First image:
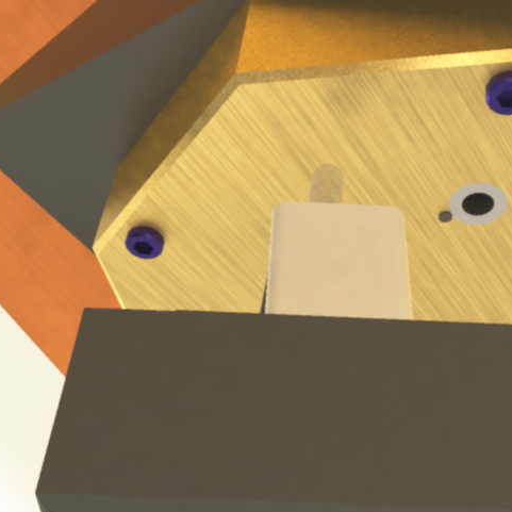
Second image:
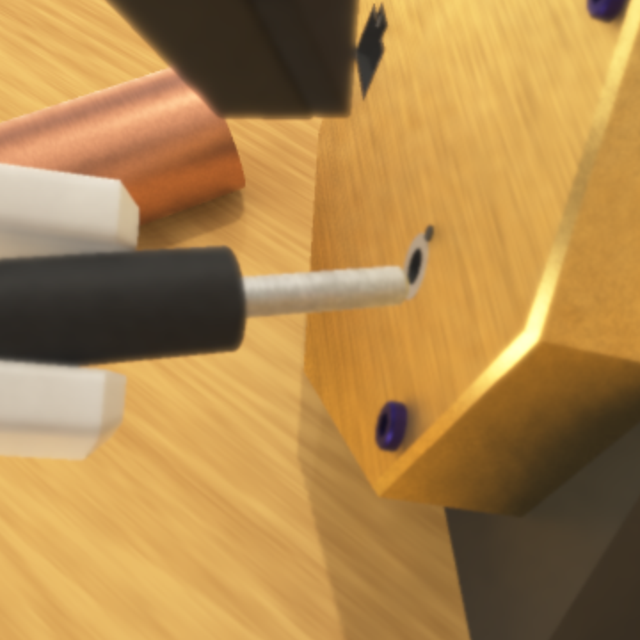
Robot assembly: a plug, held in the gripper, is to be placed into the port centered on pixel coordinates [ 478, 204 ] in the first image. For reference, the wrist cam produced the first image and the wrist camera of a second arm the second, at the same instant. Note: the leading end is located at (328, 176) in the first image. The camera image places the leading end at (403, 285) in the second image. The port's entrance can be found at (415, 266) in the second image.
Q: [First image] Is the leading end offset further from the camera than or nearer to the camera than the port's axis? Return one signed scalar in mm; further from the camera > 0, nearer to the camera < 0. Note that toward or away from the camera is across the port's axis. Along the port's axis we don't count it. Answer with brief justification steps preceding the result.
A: The first image: leading end at (328, 176), port at (478, 204)
The second image: leading end at (403, 285), port at (415, 266)
Let g be the gap along the axis, d the offset away from the first image's camera, and s the offset to the right in the first image
s ≈ -20.0 mm
In the first image it looks -5.0 mm out along the axis: 0.7 g + 0.71 d + 0.08 s = -5.0
In the second image it looks 2.2 mm across the axis (down is positive): -0.88 d + 0.47 s = 2.2
Solving: g = 8.5 mm, d = -13.2 mm
Final answer: -13.2

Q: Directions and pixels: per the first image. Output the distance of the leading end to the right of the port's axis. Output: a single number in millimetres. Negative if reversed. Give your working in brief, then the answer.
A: Leading end at (328, 176), port at (478, 204)
Gap along the axis ≈ 8.6 mm
Pushed straight in, it lands at (332, 132)
Its miss has a component of 146.0 px to the left
Scale that way ≈ 7.3 px/mm
Offset = 146.0 / 7.3 = 20.0 mm
Final answer: -20.0

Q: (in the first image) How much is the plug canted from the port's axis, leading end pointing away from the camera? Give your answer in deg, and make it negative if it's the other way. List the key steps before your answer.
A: Leading end at (328, 176)
10 mm back along its center line: (324, 213)
If it were straight, that would be at (323, 233)
The difference has a component of 17.5 px nearer to the camera
At about 5.98 px/mm, that's 17.5 / 5.98 = 2.9 mm
Its rear end leans asin(2.9 / 10) = 17° that way, so its leading end points further from the camera
Final answer: +17

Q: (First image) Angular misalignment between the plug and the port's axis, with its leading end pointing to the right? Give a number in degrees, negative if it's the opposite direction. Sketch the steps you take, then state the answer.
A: Leading end at (328, 176)
10 mm back along its center line: (324, 213)
If it were straight, that would be at (323, 233)
The difference has a component of 2.4 px to the right
At about 8.4 px/mm, that's 2.4 / 8.4 = 0.3 mm
Its rear end leans asin(0.3 / 10) = 2° that way, so its leading end points to the left
Final answer: -2
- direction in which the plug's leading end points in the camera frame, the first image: [0.05, -0.53, 0.84]
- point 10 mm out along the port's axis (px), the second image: (334, 247)
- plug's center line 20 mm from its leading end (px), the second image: (207, 300)
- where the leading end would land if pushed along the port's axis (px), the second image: (480, 302)

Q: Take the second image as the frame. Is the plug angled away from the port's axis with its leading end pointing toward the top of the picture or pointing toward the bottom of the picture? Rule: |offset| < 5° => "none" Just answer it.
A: up
